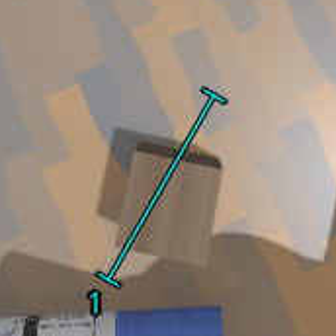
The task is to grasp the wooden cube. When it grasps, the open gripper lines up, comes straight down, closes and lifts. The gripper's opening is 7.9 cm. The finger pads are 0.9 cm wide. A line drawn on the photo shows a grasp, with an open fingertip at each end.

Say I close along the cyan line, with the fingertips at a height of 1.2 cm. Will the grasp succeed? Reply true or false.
true
